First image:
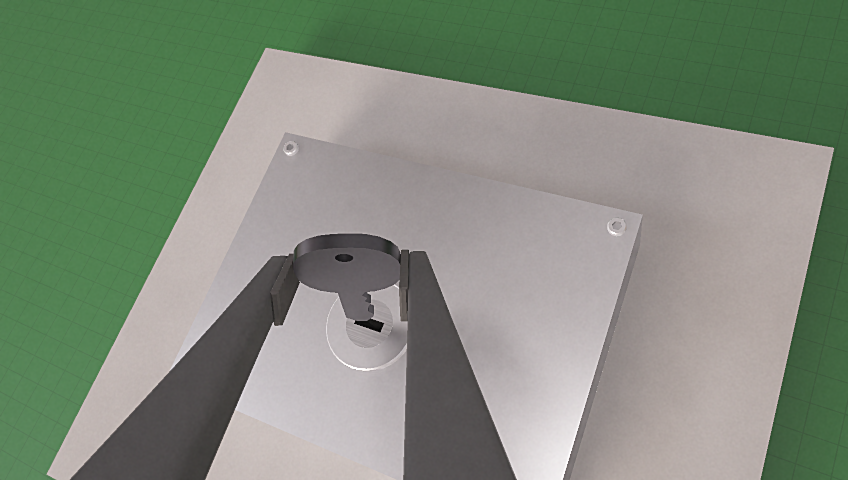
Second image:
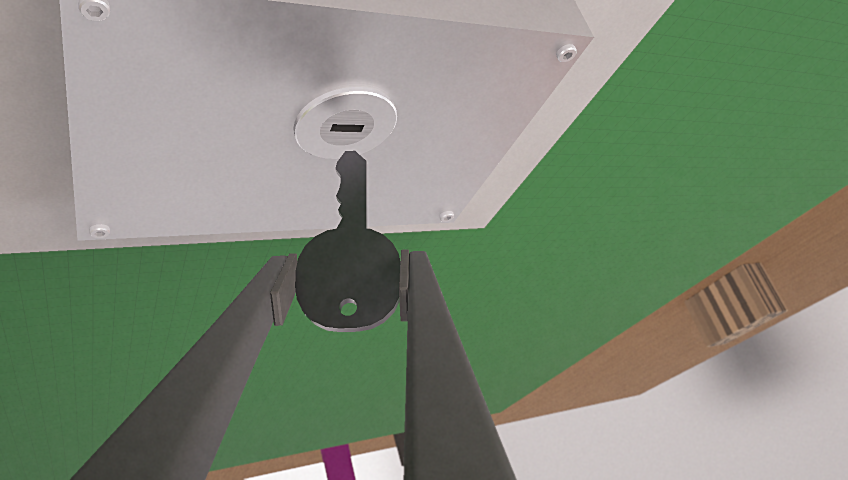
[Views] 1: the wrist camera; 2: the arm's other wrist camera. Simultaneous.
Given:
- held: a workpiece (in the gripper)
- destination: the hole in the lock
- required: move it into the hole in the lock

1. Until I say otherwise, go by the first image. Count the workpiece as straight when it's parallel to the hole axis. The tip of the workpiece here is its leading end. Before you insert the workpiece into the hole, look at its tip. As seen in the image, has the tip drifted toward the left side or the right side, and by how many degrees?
The left side, 14 degrees

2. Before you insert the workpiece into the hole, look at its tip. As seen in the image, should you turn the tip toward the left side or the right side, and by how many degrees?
The right side, 14 degrees

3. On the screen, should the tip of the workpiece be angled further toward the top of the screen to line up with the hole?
Yes

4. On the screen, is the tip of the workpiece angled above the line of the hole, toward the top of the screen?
No

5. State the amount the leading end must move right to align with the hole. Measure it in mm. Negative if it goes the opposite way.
-0.9

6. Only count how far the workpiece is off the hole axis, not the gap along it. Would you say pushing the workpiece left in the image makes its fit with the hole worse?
No

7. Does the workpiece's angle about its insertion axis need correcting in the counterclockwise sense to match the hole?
No.

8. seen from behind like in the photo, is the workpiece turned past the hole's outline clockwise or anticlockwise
anticlockwise

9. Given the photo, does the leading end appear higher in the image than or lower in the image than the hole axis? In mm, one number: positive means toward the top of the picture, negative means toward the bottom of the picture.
-0.3

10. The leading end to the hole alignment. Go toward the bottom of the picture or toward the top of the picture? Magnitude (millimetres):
0.3 mm up
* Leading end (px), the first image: (362, 316)
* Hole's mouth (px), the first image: (369, 323)
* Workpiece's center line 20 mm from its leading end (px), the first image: (354, 287)
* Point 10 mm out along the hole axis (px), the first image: (356, 313)
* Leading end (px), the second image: (350, 153)
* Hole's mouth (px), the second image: (347, 128)
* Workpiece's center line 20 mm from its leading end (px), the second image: (349, 226)
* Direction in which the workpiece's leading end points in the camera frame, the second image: [-0.03, -0.93, 0.37]
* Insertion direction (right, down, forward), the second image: [-0.28, -0.86, 0.43]
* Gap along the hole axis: 8.0 mm
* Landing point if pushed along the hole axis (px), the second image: (343, 128)
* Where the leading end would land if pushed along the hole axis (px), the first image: (372, 324)

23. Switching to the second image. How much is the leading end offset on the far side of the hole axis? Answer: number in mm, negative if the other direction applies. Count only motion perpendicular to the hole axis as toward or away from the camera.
-0.4

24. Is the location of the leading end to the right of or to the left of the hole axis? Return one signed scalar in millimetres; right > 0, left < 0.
-0.9

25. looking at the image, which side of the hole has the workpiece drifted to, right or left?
left
